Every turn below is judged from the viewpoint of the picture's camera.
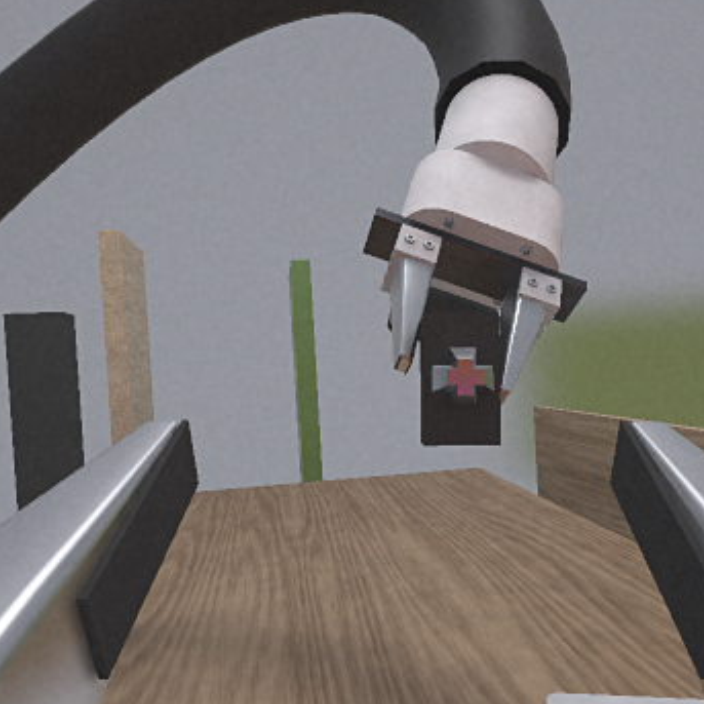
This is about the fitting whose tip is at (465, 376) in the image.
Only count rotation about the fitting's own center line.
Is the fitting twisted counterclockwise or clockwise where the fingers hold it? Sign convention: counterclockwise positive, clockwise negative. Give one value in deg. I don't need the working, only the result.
19
